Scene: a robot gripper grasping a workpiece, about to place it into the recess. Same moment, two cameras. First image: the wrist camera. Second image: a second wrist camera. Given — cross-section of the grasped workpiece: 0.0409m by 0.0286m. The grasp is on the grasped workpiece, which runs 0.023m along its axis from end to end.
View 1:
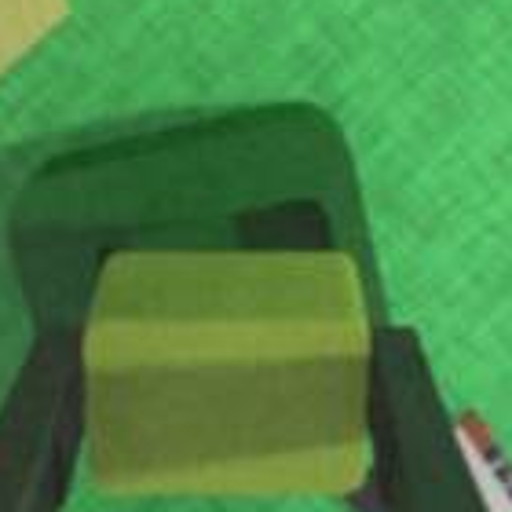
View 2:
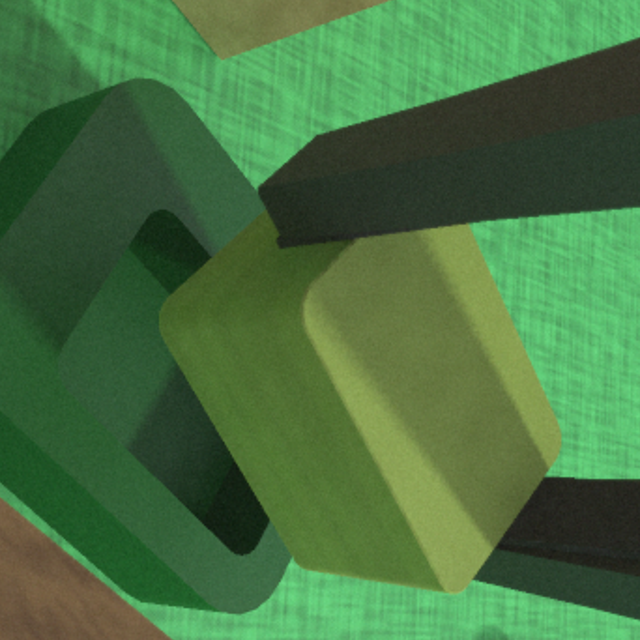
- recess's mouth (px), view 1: [226, 296]
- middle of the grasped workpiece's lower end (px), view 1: [230, 330]
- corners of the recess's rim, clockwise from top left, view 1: [91, 245], [322, 192], [358, 346], [133, 396]
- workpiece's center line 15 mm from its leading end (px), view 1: [228, 379]
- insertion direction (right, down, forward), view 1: [0.00, -0.20, 0.98]
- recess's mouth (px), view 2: [204, 385]
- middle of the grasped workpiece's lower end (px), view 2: [299, 382]
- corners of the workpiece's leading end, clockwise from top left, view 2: [147, 315], [292, 184], [422, 438], [305, 581]
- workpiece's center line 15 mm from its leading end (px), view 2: [390, 382]
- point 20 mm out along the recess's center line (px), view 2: [317, 377]
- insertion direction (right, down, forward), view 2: [-0.70, 0.07, 0.71]
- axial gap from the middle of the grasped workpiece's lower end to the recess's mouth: 16 mm
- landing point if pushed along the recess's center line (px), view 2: [211, 388]
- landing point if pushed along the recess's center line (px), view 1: [232, 292]

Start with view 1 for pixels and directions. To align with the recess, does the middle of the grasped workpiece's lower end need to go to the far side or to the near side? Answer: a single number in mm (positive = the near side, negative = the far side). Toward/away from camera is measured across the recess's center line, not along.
-1

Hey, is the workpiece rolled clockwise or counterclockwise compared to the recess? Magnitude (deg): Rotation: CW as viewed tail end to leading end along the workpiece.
13 deg clockwise

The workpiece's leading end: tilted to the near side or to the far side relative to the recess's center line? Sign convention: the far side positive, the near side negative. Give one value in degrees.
-4

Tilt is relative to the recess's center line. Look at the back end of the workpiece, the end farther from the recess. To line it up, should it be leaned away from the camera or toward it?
Toward it

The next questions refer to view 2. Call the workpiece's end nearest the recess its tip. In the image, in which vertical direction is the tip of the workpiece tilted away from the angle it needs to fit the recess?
Up

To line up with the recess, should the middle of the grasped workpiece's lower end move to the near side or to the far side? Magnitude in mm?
1 mm to the near side

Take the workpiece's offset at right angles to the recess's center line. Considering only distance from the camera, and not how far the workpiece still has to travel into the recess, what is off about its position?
It is too far from the camera
